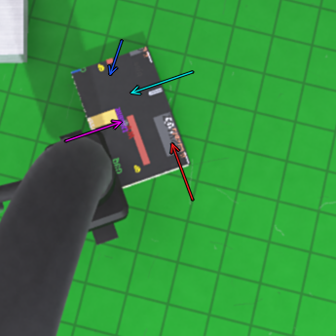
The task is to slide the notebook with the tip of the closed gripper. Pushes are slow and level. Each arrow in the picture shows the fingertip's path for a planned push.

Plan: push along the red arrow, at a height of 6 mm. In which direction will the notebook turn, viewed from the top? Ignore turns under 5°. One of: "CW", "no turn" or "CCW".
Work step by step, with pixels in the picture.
The push goes from (192, 199) to (172, 144).
In the picture, it goes mostly up.
The center of mass is at (130, 118).
The push's line passes right of the center of mass.
Pushing up, right of the center of mass, turns it counterclockwise.
Answer: CCW
